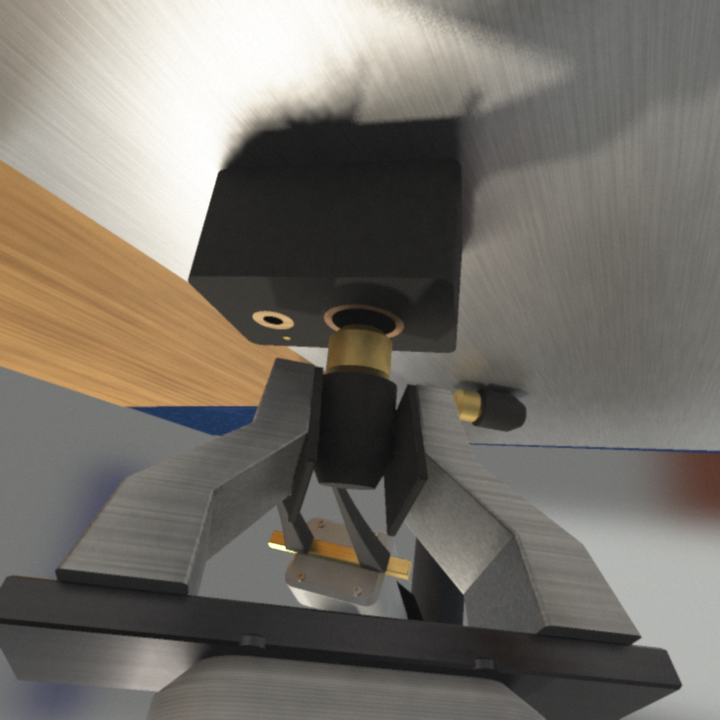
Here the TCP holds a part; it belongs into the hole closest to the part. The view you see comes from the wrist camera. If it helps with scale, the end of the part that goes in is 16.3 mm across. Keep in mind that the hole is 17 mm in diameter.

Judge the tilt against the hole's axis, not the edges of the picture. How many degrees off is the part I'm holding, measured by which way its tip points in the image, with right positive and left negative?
-2°
